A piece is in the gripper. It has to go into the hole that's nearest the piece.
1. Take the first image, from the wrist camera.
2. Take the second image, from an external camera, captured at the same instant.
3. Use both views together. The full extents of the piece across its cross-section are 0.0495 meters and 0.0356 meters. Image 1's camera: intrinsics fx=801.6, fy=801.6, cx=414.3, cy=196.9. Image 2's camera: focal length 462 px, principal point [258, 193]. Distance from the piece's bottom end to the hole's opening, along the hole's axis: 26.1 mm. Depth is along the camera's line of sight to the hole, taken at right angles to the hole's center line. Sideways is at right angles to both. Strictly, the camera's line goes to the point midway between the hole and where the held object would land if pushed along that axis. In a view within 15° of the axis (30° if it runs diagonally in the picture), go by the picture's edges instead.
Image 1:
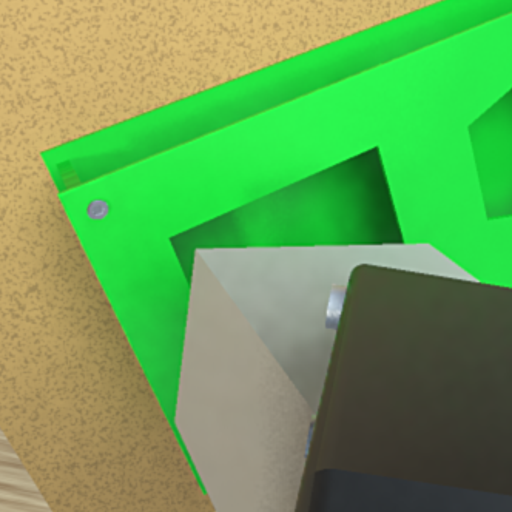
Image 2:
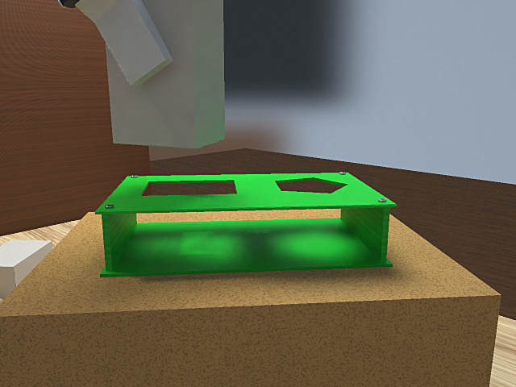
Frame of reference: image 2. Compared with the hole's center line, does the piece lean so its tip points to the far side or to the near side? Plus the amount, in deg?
2° to the far side
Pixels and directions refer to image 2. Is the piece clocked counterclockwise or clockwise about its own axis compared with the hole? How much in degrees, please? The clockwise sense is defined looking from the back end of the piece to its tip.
26° clockwise
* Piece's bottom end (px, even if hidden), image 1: [307, 327]
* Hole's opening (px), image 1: [302, 259]
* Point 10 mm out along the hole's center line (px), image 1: [319, 275]
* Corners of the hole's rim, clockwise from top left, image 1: [168, 237], [378, 145], [413, 276], [226, 373]
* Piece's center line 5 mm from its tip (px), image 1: [317, 339]
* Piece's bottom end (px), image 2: [170, 141]
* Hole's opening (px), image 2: [190, 187]
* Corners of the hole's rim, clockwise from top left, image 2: [148, 181], [234, 179], [237, 193], [139, 195]
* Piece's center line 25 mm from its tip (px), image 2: [168, 95]
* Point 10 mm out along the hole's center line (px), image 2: [189, 169]
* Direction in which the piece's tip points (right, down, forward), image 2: [-0.01, 0.96, 0.27]
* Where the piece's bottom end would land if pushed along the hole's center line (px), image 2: [172, 187]
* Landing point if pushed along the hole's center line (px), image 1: [263, 277]
